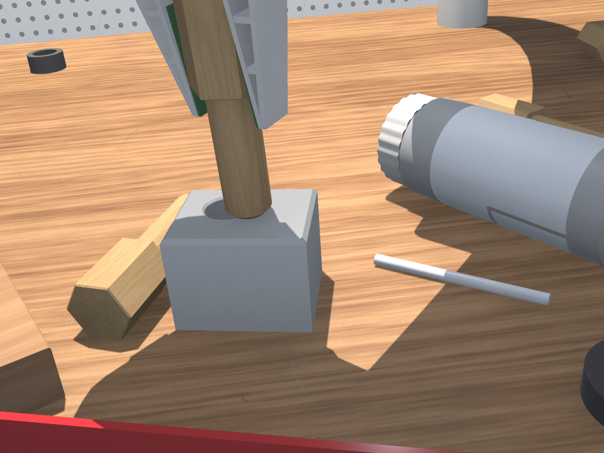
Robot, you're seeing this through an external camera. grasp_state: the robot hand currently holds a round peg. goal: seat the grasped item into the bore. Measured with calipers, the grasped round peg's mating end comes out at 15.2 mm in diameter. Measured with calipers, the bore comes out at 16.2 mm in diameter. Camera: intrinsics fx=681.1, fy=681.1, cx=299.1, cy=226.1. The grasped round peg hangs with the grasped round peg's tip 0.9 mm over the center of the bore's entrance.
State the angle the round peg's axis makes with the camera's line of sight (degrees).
56°
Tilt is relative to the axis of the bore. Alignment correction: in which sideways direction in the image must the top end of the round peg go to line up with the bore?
Right
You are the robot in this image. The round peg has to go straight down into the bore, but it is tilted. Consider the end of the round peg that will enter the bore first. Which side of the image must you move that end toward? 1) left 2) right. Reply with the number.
1
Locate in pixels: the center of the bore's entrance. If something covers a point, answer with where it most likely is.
(228, 207)
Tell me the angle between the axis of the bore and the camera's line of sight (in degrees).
64°
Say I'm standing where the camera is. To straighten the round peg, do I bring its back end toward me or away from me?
Away
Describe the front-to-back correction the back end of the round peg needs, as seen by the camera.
Leaning away from the camera
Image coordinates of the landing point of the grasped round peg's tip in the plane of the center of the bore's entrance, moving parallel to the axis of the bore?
(249, 211)
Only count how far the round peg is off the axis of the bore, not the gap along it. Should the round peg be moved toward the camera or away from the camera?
away from the camera
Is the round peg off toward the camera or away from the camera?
toward the camera
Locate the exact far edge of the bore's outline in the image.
(227, 196)
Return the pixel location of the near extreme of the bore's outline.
(229, 218)
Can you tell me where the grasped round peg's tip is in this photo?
(249, 209)
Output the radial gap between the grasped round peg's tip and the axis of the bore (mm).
8 mm
